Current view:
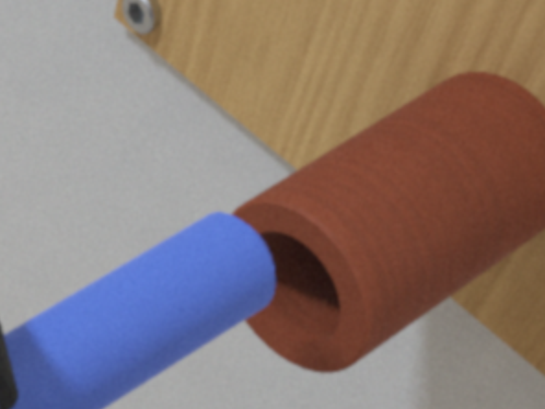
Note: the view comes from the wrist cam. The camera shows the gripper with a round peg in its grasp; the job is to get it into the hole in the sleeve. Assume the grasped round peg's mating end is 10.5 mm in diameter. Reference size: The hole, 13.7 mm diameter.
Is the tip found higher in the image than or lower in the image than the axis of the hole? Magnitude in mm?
Higher, 5.4 mm
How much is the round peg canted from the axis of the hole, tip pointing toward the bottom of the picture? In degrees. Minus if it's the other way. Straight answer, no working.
1
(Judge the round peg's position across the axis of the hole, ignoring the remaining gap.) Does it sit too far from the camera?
No.
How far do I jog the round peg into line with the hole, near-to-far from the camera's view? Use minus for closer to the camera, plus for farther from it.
+11.9 mm
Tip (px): (242, 257)
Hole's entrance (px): (290, 289)
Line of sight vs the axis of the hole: 53°
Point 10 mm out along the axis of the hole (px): (225, 331)
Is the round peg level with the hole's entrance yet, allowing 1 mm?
No
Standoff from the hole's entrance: 11.7 mm
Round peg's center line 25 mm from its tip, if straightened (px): (49, 379)
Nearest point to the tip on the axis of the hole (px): (213, 339)
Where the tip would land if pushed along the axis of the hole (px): (324, 205)
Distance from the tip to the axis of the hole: 13.1 mm
